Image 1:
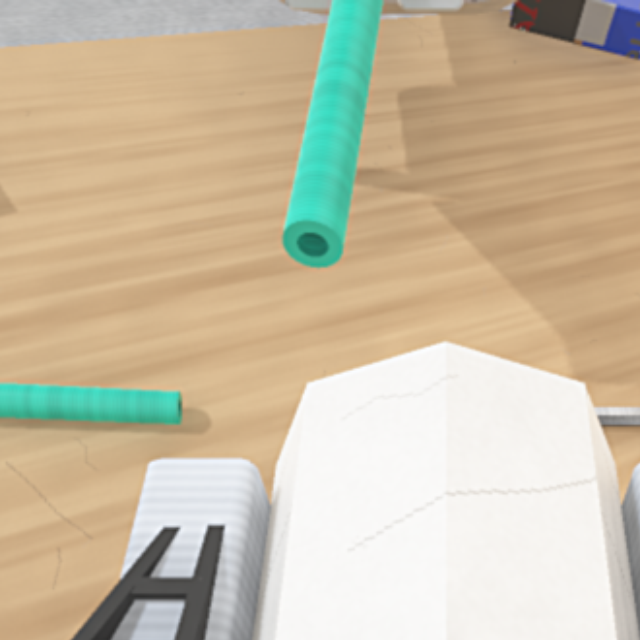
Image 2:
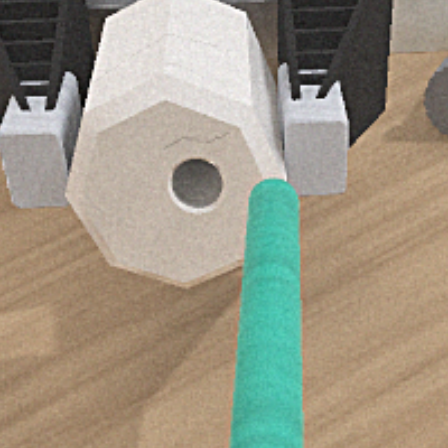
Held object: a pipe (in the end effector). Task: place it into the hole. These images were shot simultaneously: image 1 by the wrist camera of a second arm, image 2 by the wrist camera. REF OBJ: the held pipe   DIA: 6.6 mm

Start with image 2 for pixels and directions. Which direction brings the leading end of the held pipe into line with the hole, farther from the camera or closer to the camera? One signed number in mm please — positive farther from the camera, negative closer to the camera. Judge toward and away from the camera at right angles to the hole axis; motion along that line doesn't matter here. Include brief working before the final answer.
Image 2: tip at (273, 203), hole at (197, 185)
Image 1: tip at (312, 245), hole at (412, 434)
Let g be the gap along the axis, d the offset away from image 2's camera, and s the offset to the right in image 2
s ≈ 10.7 mm
In image 2 it looks 1.5 mm out along the axis: 0.44 g + 0.89 d - 0.07 s = 1.5
In image 1 it looks 20.0 mm out along the axis: 0.79 g - 0.62 d - 0.05 s = 20.0
Solving: g = 20.2 mm, d = -7.4 mm
So: +7.4
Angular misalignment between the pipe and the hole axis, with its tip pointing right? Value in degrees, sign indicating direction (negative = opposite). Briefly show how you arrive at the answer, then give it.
Tip at (273, 203)
30 mm back along its center line: (270, 320)
If it were straight, that would be at (285, 338)
The difference has a component of 15.6 px left
At about 9.26 px/mm, that's 15.6 / 9.26 = 1.7 mm
Its tail end leans asin(1.7 / 30) = 3° that way, so its tip points right
So: +3
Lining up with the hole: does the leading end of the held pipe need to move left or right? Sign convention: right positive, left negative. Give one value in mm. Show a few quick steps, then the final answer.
Tip at (273, 203), hole at (197, 185)
Gap along the axis ≈ 20.3 mm
Pushed straight in, it lands at (267, 135)
Its miss has a component of 71.7 px right
Scale that way ≈ 6.68 px/mm
Offset = 71.7 / 6.68 = 10.7 mm
So: -10.7
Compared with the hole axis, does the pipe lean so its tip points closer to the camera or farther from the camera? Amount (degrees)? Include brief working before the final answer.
If it were straight, the pipe would be seen about 27° from end-on
It's seen about 23° from end-on
Its tail end leans 27 - 23 = 4° closer to the camera, so its tip points farther from the camera
So: farther, 4 degrees
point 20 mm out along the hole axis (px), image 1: (416, 298)
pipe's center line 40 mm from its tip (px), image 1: (353, 27)
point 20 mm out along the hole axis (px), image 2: (194, 255)
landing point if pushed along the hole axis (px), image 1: (293, 386)
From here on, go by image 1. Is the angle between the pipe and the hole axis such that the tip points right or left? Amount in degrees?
left, 2 degrees
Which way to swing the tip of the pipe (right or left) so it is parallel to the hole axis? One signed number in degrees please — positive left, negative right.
-2
